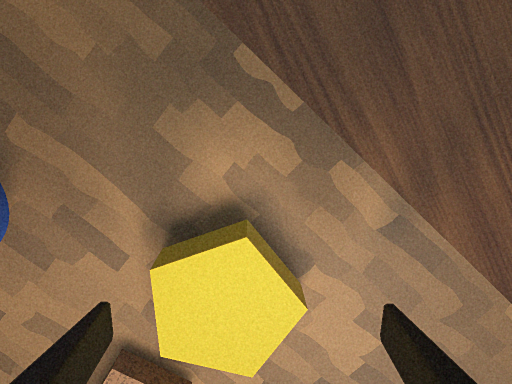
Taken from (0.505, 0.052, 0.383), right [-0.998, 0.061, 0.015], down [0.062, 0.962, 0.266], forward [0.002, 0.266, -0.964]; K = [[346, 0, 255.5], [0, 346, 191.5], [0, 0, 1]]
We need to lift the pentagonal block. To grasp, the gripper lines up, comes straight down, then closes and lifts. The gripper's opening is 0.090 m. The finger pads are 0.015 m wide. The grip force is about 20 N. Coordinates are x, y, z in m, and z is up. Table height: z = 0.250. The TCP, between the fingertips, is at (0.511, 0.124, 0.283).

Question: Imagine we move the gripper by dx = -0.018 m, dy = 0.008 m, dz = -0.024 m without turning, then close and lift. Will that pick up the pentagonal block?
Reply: No

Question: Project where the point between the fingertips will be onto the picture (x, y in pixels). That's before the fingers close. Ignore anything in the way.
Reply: (292, 296)
